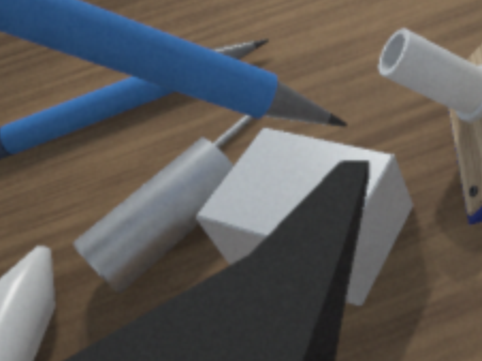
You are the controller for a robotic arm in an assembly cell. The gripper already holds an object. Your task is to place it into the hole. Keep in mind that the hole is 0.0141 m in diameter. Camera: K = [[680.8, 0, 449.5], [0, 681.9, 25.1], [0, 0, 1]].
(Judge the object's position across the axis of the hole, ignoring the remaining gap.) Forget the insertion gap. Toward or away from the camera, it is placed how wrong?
Too much toward the camera

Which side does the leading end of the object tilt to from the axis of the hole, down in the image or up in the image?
Up

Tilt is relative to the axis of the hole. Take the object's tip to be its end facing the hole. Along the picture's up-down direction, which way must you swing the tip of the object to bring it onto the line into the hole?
Downward

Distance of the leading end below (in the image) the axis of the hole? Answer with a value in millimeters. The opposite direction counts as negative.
27.7

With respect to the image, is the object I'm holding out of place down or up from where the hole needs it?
down

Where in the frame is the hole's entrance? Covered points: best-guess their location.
(392, 51)

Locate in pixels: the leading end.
(346, 125)

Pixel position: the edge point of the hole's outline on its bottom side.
(384, 70)

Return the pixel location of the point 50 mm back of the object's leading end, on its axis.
(184, 67)

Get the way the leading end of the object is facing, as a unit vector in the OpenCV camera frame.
[0.79, 0.38, 0.48]

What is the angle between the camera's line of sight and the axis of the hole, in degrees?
66°

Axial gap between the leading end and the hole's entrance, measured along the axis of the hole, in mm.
13.9 mm

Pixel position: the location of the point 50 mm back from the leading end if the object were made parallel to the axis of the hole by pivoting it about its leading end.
(188, 58)

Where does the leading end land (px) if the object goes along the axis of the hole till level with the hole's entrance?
(384, 141)
